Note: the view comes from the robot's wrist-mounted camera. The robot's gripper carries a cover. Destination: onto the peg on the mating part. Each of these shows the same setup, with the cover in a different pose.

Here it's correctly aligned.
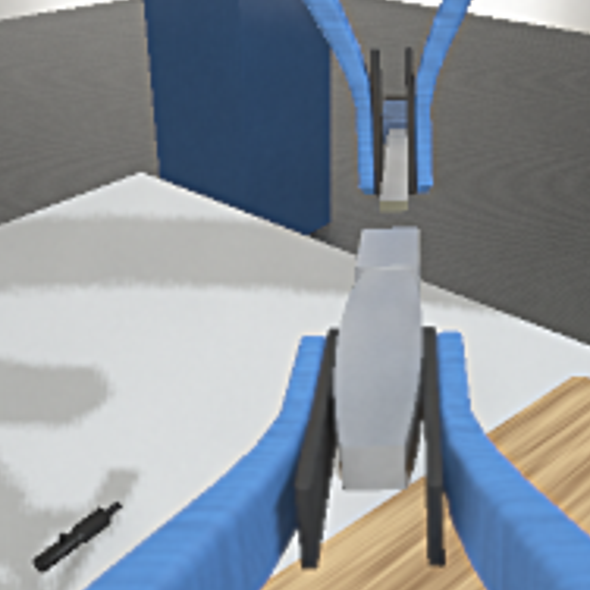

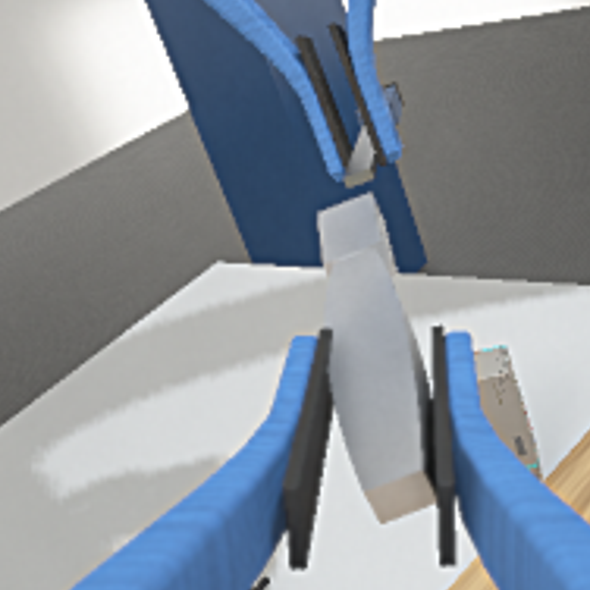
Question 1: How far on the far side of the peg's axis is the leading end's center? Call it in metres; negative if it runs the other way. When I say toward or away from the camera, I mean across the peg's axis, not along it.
0.0015
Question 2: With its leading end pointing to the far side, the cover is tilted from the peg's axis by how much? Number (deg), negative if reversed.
-8
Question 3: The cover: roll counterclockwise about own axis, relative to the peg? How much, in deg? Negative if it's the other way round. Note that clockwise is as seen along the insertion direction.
0
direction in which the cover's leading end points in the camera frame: [-0.15, -0.41, 0.90]

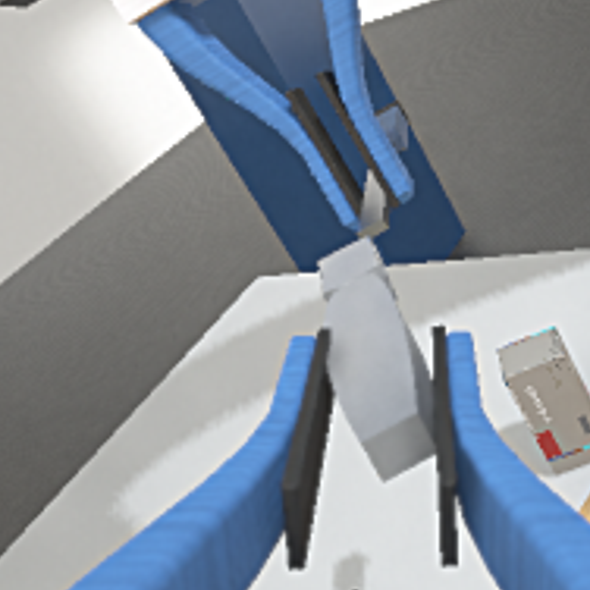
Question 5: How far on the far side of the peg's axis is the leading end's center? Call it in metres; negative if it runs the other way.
0.0021
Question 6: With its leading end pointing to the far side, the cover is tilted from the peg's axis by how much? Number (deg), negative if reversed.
6
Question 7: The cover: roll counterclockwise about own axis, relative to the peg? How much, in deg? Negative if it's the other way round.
-5
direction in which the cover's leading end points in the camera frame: [-0.15, -0.18, 0.97]

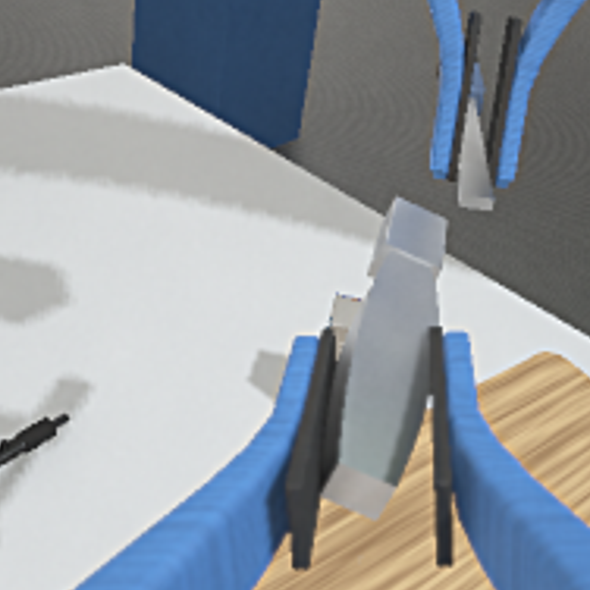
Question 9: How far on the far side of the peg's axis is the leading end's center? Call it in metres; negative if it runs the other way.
0.0027
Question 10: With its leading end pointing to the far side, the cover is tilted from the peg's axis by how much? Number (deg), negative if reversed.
-2
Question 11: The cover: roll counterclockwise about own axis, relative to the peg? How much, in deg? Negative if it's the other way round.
-17
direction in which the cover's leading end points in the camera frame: [0.10, -0.38, 0.92]
